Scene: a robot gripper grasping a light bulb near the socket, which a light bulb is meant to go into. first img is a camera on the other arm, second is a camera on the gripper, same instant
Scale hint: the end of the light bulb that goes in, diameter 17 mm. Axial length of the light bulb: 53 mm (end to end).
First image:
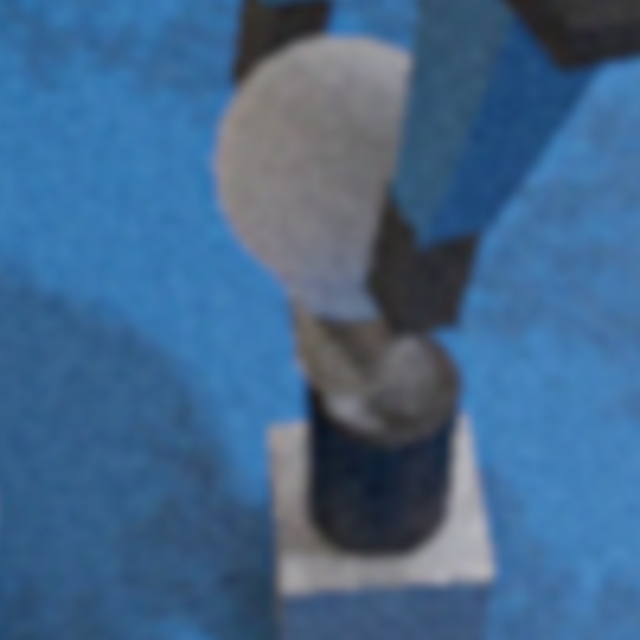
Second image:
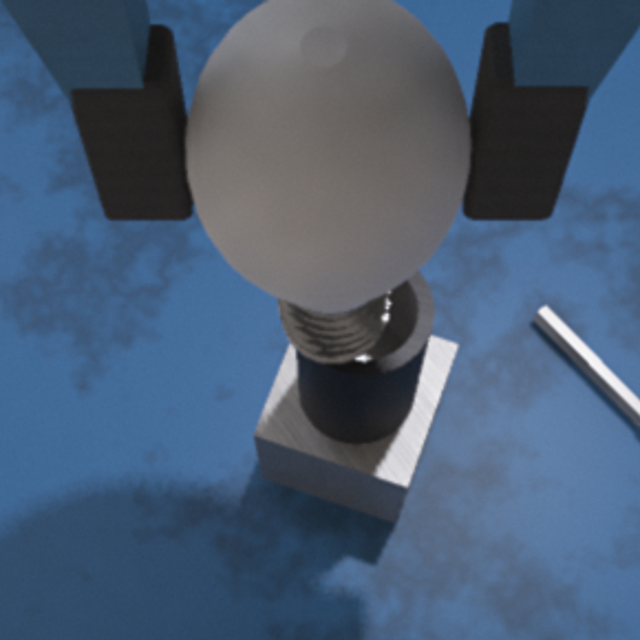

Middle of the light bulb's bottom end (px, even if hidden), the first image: (354,353)
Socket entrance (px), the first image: (382,381)
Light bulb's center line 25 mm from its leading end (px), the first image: (346,229)
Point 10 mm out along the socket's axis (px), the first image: (385,334)
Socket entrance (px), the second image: (363,309)
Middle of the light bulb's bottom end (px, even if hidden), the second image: (333,316)
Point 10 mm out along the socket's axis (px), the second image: (366,273)
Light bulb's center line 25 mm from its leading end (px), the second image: (330,220)
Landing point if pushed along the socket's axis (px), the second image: (333,322)
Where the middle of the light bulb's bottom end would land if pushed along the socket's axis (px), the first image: (353,362)
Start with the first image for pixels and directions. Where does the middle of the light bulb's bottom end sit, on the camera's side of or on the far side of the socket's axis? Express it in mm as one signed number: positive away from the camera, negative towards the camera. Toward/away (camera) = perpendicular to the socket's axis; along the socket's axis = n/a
3.3
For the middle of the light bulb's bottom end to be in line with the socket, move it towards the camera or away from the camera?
Towards
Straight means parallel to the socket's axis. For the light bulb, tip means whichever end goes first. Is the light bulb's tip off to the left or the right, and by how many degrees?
The right, 3°
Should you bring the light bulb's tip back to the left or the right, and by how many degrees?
The left, 3°
